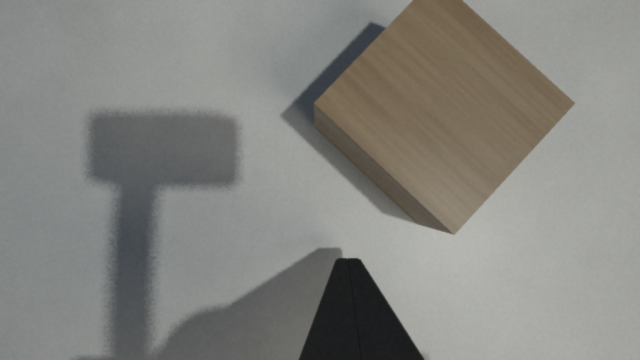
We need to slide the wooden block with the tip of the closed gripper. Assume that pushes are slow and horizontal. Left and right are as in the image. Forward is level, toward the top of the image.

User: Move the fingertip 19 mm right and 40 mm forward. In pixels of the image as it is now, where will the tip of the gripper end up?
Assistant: (403, 146)

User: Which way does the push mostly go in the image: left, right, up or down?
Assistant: up

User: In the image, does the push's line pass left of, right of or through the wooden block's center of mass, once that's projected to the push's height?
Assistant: Through it

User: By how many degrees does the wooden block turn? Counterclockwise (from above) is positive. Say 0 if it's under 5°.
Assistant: 0

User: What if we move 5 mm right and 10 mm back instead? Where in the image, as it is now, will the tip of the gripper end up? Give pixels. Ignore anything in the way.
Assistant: (361, 293)
